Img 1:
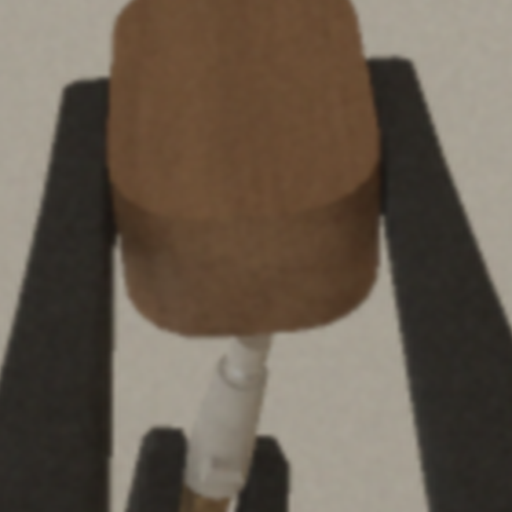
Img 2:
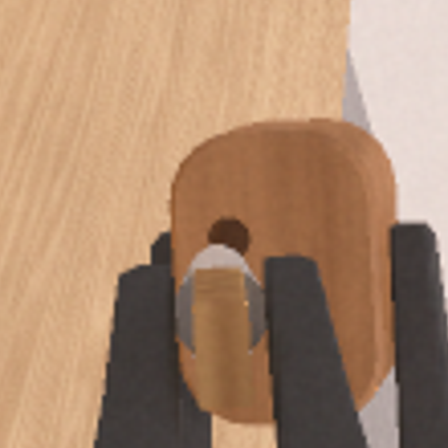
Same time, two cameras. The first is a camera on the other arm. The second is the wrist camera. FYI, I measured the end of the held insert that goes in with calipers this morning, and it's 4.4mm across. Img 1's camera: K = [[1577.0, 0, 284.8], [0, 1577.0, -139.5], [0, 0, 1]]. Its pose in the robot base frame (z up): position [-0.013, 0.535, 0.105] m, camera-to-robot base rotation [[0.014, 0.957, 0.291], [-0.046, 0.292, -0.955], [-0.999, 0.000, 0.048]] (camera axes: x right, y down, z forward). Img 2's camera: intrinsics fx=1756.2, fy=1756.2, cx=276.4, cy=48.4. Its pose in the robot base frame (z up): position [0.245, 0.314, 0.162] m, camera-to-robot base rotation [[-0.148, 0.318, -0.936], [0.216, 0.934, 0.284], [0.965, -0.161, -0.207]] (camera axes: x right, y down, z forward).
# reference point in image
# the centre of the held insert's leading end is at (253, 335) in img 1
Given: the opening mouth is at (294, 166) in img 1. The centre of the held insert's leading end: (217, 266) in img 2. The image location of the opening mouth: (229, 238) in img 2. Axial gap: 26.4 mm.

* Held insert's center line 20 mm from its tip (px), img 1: (218, 452)
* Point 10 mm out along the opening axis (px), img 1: (297, 235)
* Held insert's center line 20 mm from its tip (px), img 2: (220, 307)
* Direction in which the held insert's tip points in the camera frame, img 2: [-0.05, -0.06, 1.00]
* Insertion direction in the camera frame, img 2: [0.21, -0.05, 0.98]
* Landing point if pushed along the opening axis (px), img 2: (274, 227)
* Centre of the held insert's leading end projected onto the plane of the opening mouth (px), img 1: (241, 162)
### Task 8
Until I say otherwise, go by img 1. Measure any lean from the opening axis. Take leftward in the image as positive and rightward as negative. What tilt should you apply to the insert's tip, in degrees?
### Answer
14.8°
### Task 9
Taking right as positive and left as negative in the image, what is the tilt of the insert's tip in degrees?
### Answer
14.8°
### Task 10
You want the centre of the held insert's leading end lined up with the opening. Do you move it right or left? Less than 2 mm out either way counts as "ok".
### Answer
Right
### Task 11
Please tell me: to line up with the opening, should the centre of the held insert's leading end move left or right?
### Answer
Right
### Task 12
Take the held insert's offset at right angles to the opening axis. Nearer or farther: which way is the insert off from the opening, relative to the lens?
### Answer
Farther
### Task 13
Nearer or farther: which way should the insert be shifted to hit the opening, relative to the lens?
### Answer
Nearer
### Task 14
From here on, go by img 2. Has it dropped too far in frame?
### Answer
No
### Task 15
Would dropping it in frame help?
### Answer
Yes
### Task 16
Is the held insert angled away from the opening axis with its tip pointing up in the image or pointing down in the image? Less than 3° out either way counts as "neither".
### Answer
neither
